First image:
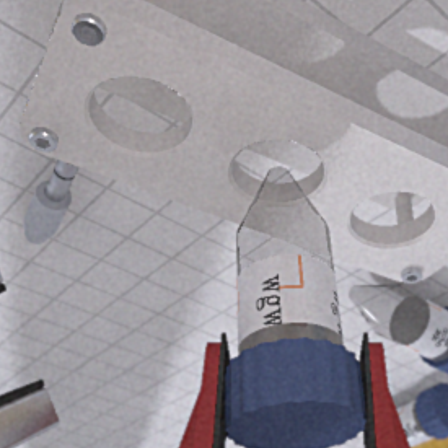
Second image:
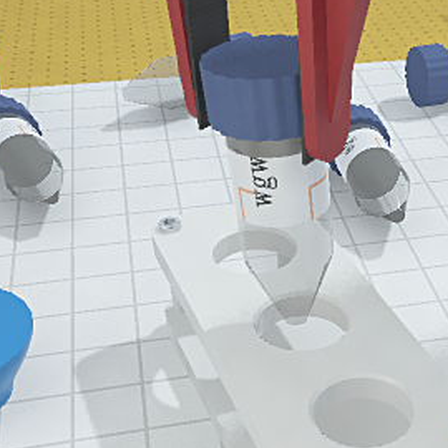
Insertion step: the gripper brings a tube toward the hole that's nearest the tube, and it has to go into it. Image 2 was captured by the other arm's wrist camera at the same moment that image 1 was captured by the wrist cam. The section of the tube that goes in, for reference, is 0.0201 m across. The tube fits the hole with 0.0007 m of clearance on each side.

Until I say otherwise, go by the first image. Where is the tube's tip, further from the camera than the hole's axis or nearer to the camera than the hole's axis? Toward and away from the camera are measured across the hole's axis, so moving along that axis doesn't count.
nearer

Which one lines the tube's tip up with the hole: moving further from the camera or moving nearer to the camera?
further

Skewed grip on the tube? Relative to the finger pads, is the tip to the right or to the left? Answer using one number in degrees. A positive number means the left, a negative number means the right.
4

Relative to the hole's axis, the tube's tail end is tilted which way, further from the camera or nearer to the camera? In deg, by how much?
0°

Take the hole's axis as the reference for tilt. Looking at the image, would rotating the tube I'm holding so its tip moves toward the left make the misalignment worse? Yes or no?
Yes

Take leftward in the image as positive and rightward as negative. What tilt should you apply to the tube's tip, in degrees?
-4°
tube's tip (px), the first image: (278, 173)
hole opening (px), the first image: (278, 175)
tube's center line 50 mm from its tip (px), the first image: (292, 372)
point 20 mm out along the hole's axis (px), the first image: (276, 244)
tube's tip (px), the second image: (296, 319)
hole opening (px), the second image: (302, 319)
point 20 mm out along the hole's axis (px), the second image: (299, 248)
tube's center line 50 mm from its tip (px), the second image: (272, 112)
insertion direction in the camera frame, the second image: [-0.03, 0.75, 0.66]
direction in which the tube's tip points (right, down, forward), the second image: [0.03, 0.77, 0.64]
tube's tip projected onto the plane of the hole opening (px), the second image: (296, 324)
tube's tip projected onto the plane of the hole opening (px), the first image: (278, 169)

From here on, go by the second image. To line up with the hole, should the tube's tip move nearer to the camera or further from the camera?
further

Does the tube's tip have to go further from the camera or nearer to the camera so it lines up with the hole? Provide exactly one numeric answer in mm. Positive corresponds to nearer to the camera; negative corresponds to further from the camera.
-1.6
